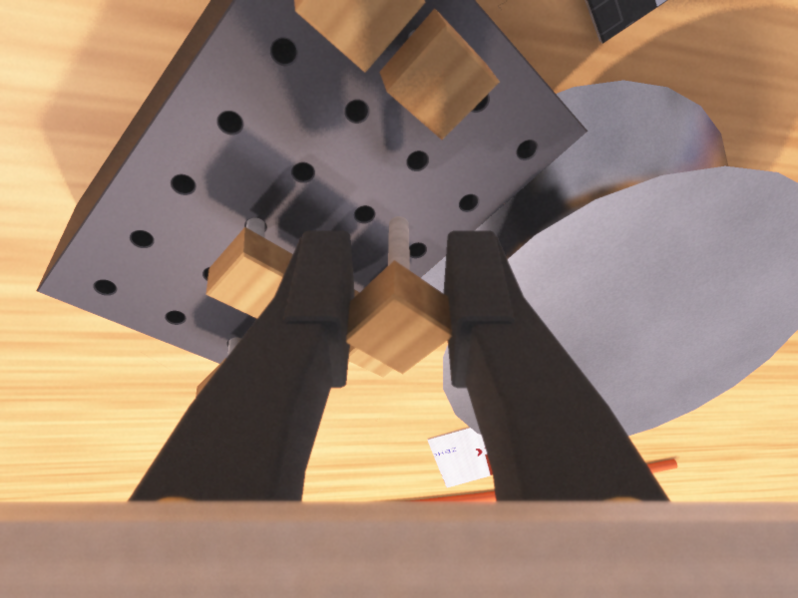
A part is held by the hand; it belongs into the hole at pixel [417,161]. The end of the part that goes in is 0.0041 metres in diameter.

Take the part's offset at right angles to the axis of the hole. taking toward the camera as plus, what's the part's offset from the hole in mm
-3.7 mm
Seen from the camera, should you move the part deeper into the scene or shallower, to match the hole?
Shallower
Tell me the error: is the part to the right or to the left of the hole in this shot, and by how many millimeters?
To the left, 8.1 millimeters
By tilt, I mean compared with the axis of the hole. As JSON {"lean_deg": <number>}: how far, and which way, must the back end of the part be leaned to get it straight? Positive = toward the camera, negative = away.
{"lean_deg": -5}
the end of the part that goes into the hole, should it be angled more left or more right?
left
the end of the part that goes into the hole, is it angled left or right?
right
